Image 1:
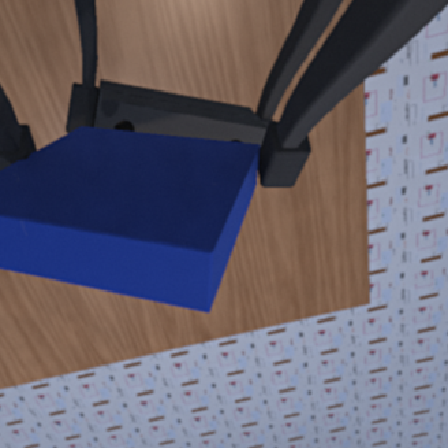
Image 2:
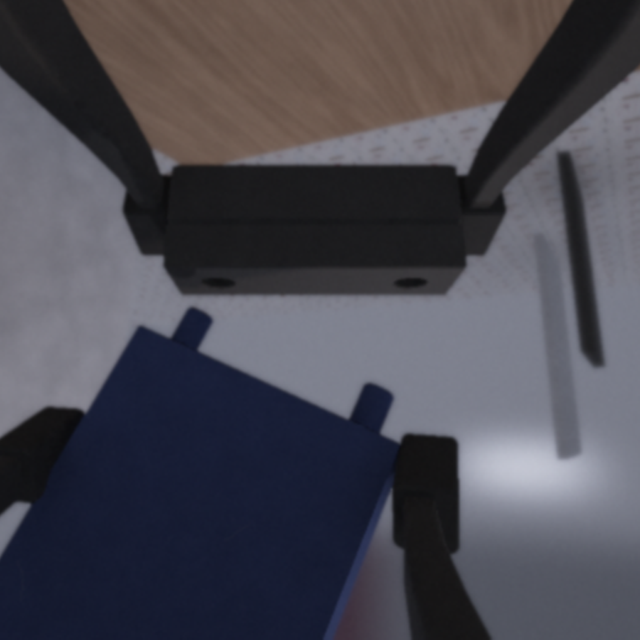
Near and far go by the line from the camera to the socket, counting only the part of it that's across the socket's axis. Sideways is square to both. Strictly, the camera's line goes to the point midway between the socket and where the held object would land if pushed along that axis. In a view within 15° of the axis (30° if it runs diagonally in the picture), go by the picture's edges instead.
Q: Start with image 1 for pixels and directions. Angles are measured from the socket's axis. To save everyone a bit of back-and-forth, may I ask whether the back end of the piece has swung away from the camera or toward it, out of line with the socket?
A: Toward
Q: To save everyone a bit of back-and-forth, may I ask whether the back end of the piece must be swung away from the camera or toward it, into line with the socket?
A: Away
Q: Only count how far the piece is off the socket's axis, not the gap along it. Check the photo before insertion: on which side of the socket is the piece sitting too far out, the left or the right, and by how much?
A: The left, 3 mm
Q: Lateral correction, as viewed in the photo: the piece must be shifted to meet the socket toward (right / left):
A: Right
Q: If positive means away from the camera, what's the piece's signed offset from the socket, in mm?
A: -5 mm
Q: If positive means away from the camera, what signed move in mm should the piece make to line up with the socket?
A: +5 mm
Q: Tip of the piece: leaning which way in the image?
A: Right
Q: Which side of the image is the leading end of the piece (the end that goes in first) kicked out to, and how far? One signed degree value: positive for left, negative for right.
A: -20°
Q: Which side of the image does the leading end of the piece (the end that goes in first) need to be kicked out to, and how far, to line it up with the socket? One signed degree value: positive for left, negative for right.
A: 20°
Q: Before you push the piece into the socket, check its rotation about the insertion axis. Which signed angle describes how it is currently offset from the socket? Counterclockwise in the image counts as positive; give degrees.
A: +13°
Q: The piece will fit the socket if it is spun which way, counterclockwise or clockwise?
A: clockwise
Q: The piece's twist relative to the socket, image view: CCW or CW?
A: CCW
